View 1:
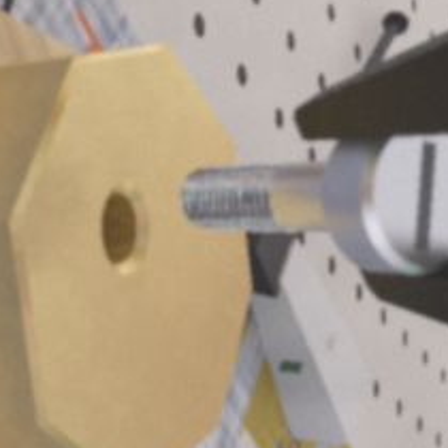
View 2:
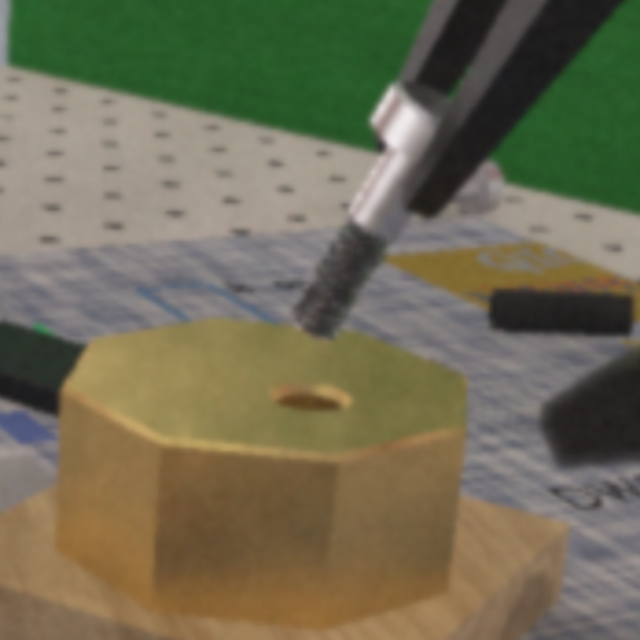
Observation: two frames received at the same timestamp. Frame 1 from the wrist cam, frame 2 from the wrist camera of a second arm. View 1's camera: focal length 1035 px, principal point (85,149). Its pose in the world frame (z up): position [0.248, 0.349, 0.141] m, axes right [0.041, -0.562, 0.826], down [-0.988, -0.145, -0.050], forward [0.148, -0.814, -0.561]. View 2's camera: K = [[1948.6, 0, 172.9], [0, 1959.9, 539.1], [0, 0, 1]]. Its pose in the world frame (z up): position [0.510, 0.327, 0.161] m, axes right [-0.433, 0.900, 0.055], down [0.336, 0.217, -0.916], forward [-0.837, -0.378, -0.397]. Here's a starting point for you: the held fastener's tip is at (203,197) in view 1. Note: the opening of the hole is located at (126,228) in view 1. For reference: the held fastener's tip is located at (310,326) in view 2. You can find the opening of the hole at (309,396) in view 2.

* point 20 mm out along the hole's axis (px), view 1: (266,226)
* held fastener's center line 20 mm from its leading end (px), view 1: (313,196)
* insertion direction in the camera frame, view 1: [-0.83, 0.05, 0.56]
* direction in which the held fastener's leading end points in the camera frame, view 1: [-0.50, 0.05, 0.87]
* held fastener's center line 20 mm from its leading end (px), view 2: (384,208)
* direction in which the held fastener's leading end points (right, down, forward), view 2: [-0.47, 0.75, 0.47]
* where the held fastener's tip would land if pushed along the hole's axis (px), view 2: (304,404)
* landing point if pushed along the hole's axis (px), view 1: (124,200)
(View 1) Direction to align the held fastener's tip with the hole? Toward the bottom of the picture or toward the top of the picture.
down
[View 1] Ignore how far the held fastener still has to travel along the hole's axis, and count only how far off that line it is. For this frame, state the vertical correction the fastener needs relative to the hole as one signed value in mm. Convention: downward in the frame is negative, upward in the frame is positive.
-3.7 mm
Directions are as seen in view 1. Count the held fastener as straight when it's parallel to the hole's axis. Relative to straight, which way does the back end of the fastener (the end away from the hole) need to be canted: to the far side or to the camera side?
Far side
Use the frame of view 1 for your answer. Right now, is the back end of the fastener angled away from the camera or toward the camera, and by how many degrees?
Toward the camera, 26 degrees
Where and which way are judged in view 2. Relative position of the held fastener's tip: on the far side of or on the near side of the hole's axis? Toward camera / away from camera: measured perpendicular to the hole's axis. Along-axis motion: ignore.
near side
